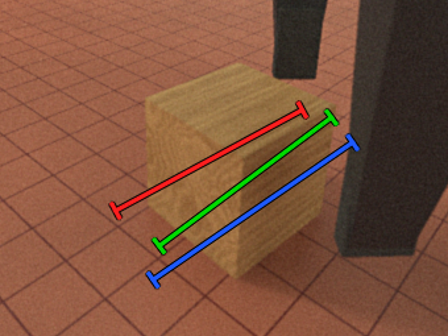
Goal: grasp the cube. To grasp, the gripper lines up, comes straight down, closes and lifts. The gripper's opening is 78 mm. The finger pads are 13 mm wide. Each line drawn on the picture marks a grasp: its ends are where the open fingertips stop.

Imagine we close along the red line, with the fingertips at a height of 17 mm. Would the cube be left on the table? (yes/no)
no
